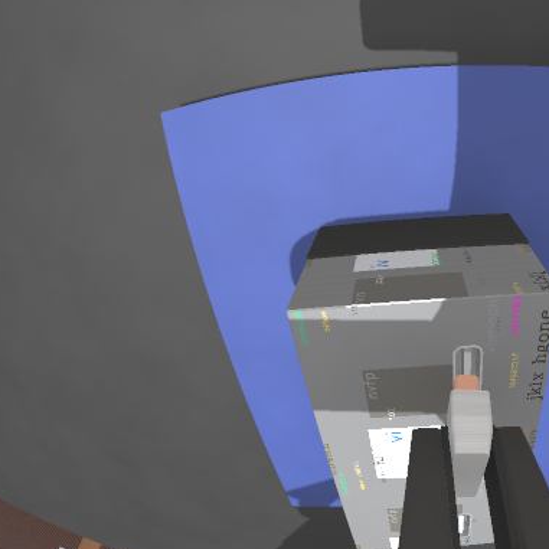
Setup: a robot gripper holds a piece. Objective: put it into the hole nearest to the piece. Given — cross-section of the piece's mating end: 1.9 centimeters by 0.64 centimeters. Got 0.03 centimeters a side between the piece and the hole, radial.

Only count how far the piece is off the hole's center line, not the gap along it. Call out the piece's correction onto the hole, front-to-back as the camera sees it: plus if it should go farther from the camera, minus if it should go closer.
-1 mm
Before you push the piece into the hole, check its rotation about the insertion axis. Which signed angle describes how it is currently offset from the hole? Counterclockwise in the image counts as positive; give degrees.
-5°
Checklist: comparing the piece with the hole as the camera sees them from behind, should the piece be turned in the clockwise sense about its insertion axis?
No
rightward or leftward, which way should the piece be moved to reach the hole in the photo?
rightward
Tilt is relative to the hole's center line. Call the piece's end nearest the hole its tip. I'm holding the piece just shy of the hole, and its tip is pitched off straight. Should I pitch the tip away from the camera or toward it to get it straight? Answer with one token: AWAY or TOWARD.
AWAY
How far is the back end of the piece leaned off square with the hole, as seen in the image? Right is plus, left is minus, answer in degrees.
-5°
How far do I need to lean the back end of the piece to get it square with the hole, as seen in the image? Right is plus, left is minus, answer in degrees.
5°
